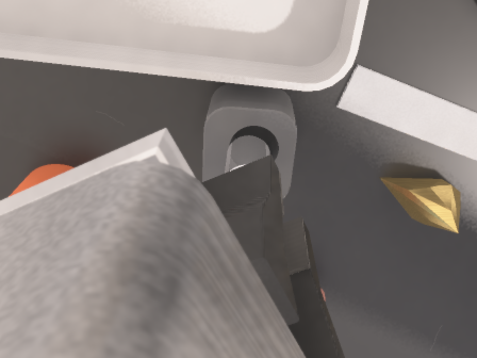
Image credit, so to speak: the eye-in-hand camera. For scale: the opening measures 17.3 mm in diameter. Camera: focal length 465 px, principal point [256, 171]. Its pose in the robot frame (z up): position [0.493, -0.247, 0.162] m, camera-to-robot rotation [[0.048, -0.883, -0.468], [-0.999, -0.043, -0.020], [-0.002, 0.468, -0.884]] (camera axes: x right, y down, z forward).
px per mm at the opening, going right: 2.9
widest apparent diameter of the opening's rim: 50 px
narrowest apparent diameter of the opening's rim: 45 px
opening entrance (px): [253, 148]

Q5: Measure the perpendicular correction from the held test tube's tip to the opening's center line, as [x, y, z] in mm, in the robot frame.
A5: [0.8, -1.8, 0.0]
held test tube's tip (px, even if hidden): [248, 154]
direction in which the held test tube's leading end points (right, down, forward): [0.00, -0.47, 0.88]

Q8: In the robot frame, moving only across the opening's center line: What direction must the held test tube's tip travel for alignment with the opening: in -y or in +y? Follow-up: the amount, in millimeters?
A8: -y, 2 mm

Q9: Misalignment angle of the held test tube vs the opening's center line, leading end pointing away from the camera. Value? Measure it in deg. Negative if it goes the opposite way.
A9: 0
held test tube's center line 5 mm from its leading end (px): [248, 160]
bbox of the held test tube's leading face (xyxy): [229, 136, 267, 170]
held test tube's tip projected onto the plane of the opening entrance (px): [248, 150]
